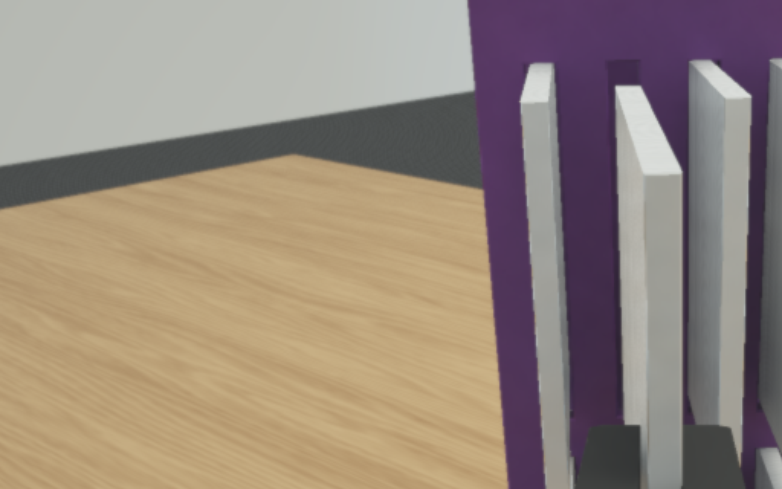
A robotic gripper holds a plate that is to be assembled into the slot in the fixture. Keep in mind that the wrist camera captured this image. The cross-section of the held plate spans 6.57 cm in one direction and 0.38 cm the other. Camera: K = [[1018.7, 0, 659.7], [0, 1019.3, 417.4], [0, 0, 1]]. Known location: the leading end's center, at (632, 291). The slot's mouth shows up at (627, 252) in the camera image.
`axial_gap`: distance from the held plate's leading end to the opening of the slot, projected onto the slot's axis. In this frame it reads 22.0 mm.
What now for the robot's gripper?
It's lined up and straight, so push it straight in.
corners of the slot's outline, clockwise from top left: (607, 62), (638, 62), (644, 415), (617, 416)
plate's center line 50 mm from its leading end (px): (656, 421)
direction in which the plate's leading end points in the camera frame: [-0.08, -0.43, 0.90]
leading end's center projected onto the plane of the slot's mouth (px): (625, 254)
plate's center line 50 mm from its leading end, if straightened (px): (656, 421)
